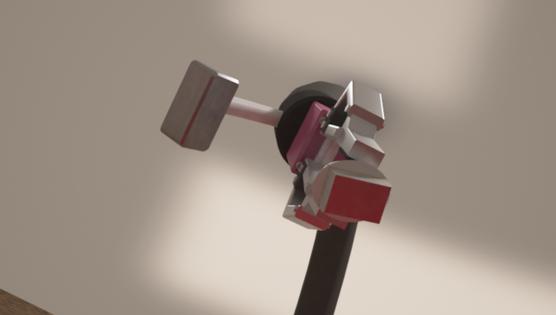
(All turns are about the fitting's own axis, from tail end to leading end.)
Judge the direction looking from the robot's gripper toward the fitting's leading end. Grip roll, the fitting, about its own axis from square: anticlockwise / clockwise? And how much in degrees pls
12° clockwise

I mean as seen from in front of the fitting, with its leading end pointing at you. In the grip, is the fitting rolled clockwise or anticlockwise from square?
anticlockwise

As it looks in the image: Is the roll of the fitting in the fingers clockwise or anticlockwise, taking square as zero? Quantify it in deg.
12° anticlockwise

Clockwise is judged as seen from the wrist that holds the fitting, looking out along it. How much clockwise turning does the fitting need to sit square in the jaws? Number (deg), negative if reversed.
-12
